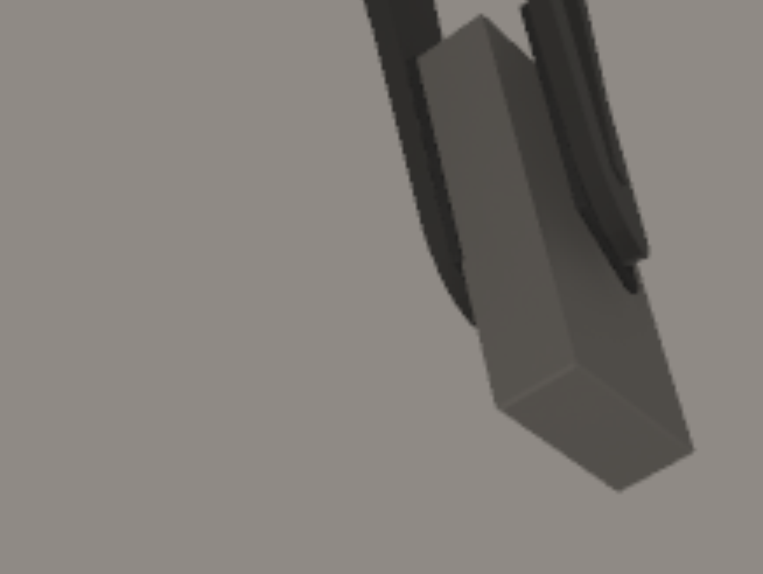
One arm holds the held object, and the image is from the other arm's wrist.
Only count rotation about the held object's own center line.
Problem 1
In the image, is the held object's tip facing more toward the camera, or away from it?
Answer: Toward

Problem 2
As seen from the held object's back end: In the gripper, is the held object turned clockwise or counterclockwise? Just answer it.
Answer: Clockwise

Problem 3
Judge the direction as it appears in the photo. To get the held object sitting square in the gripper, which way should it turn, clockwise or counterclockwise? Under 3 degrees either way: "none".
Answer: Clockwise
